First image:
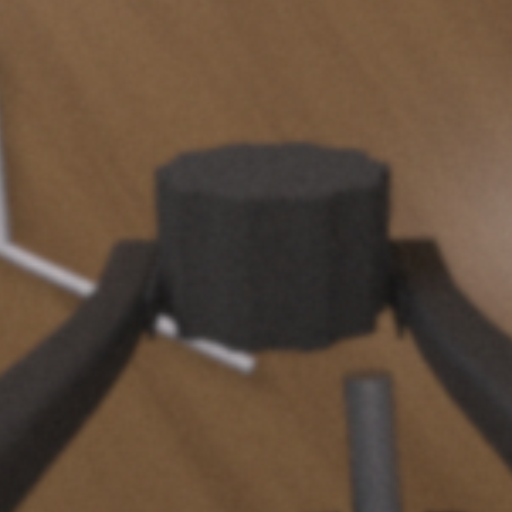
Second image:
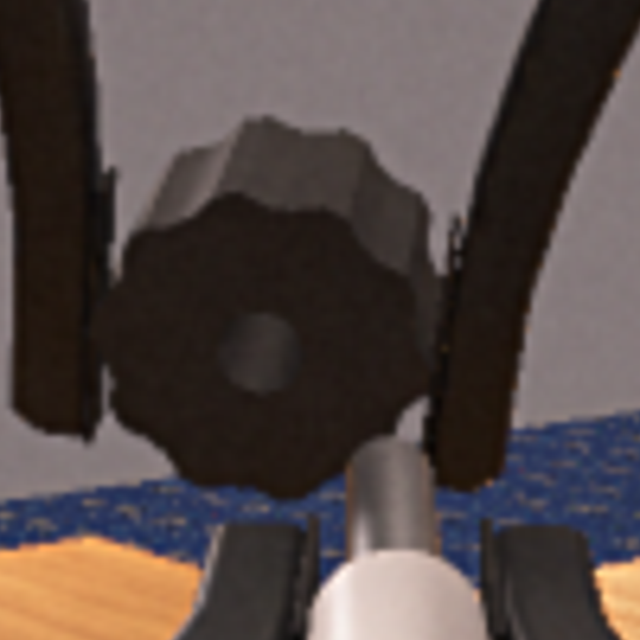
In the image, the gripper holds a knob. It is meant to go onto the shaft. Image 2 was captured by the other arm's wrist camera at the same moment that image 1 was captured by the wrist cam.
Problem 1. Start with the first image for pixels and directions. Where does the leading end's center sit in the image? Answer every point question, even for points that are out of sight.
(274, 309)

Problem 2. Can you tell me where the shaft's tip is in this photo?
(367, 374)

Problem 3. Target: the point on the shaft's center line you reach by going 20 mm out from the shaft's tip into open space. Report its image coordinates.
(356, 223)

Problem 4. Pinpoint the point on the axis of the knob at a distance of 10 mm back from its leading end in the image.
(273, 233)

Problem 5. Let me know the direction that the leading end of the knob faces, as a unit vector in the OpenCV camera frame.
[0.00, 0.95, 0.31]

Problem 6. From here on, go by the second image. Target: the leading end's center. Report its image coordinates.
(260, 353)

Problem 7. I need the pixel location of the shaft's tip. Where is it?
(389, 478)

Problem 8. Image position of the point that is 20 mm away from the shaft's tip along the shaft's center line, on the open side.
(385, 413)

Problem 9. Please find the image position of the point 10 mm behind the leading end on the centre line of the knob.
(275, 304)

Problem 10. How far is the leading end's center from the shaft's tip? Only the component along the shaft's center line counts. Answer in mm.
11 mm

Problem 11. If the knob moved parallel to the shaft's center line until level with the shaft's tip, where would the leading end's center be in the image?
(254, 384)

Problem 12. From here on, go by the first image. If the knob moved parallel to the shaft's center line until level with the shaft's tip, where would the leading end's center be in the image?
(281, 392)

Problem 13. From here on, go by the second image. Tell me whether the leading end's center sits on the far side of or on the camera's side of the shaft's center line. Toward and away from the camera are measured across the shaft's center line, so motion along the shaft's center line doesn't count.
Camera's side

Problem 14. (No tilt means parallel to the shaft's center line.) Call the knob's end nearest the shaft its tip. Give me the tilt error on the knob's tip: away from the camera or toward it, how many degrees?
Away from the camera, 12.3°

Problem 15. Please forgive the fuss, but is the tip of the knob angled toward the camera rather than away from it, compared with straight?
No

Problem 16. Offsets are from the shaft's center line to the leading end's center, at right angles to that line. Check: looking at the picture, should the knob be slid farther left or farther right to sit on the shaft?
Farther right

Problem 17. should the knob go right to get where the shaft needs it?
yes

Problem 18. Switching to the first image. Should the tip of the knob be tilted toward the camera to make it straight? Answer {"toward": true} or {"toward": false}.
{"toward": true}

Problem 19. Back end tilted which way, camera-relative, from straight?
Toward the camera.
